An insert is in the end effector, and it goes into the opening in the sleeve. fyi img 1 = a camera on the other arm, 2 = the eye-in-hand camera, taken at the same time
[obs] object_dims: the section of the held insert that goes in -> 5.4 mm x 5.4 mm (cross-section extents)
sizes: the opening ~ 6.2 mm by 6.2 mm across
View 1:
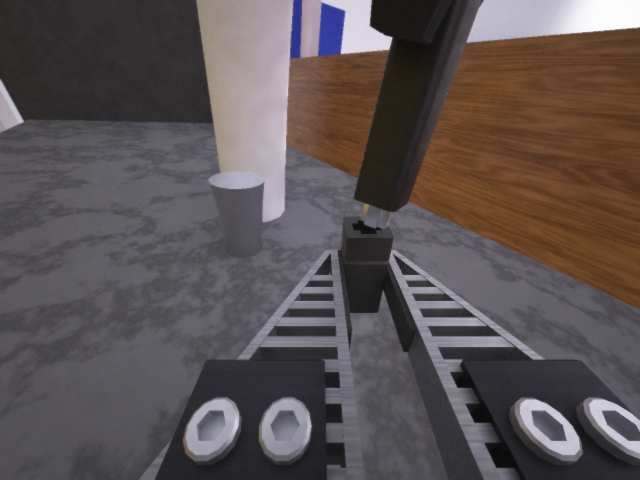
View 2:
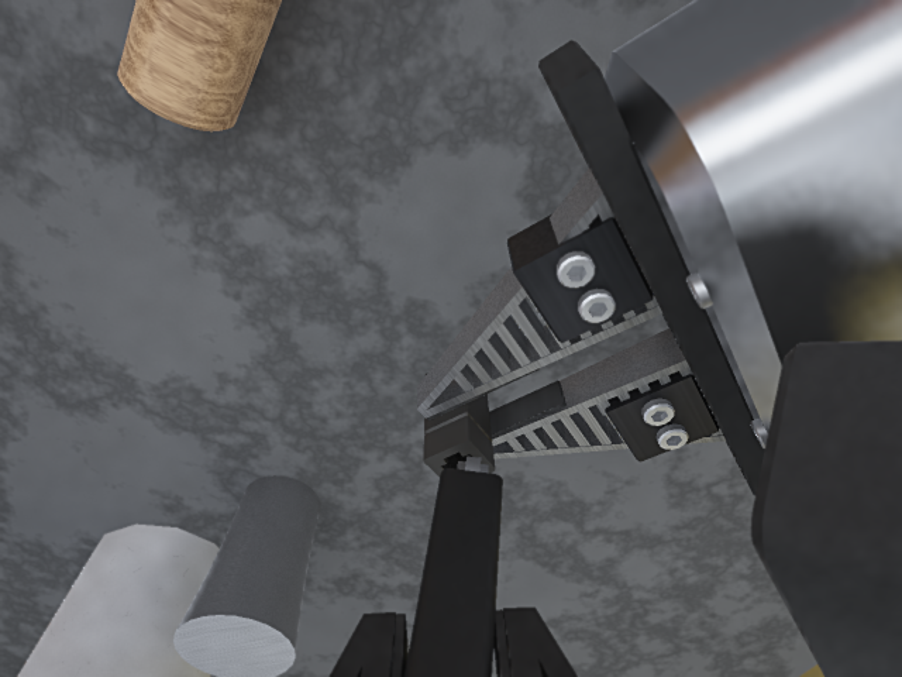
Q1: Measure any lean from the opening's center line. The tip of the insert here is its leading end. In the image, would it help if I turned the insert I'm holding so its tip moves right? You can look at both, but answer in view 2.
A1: No
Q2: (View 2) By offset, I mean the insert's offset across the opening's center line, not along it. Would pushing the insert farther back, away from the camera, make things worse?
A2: No
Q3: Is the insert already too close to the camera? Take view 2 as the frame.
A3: Yes
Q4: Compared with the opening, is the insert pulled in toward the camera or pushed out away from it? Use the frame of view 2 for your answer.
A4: Pulled in
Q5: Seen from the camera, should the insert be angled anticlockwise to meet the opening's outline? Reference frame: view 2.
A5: Yes
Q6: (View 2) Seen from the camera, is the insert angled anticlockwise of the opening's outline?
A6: No
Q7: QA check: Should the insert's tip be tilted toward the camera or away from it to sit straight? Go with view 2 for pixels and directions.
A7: The tip should be tilted 6° toward the camera.
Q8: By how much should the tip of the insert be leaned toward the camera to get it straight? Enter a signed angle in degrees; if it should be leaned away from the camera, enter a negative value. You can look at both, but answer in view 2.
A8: 6°
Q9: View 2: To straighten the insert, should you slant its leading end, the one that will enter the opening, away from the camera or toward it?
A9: toward
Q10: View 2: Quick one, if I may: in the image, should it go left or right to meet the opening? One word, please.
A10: left
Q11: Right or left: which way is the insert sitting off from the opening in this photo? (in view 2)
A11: right
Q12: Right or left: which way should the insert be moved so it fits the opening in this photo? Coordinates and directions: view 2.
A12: left
